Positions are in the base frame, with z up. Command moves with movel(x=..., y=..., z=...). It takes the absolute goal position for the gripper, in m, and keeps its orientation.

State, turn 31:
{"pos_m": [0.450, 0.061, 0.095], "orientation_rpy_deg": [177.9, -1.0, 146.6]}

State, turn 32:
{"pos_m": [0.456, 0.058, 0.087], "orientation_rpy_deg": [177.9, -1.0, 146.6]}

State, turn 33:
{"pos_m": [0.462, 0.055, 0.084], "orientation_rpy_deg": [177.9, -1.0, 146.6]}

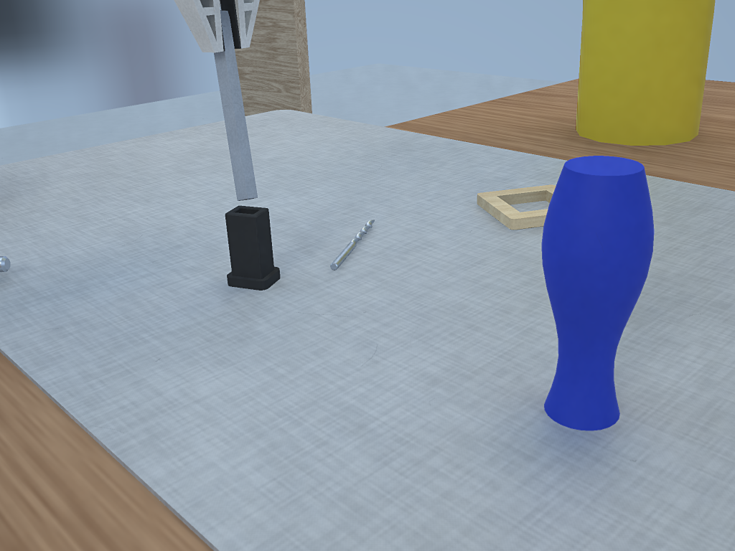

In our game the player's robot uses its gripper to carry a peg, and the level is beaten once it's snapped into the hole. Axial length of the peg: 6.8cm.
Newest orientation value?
[177.9, -1.0, 146.6]

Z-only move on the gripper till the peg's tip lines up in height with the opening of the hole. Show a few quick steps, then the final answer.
Now at [0.462, 0.055, 0.084]
Move by [0.000, 0.000, -0.004]
x: 0.462 + 0.000 = 0.462
y: 0.055 + 0.000 = 0.055
z: 0.084 - 0.004 = 0.080
Answer: movel(x=0.462, y=0.055, z=0.080)

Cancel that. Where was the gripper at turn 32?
[0.456, 0.058, 0.087]
